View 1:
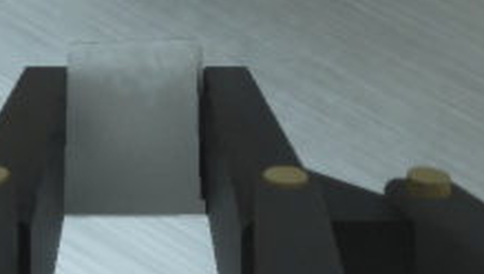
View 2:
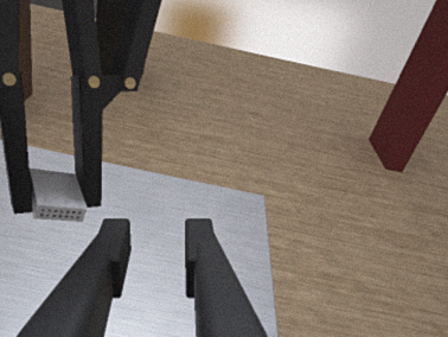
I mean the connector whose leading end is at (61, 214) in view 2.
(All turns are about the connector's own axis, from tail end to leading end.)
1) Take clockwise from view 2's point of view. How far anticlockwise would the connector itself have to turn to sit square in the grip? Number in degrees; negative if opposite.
12.4
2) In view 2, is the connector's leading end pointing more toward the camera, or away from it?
Toward
